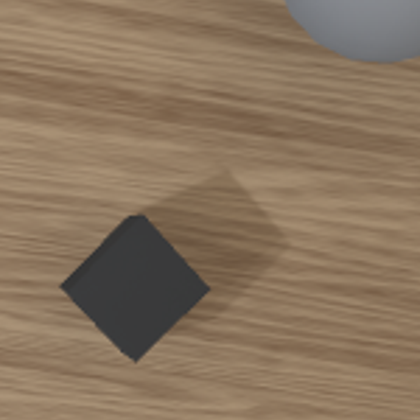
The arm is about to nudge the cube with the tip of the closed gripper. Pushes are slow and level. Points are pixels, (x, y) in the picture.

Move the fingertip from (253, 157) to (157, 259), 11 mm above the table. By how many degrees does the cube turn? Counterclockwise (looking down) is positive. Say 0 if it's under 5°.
0
